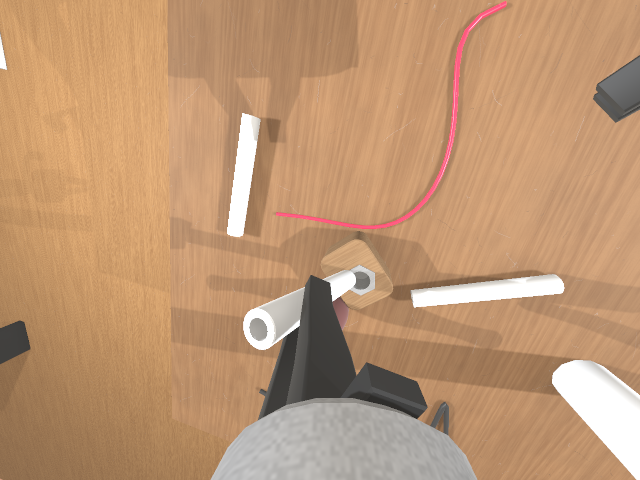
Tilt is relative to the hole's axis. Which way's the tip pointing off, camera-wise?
Away from the camera.

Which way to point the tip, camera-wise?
Toward the camera.

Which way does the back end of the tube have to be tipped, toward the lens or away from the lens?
Away from the lens

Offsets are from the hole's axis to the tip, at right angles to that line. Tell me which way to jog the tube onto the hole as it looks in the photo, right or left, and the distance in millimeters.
Right, 14.0 millimeters

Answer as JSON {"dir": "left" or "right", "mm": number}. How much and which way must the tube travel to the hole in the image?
{"dir": "right", "mm": 14.0}

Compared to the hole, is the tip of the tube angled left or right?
Right.

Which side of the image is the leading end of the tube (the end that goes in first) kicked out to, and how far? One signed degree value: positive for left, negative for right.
-14°
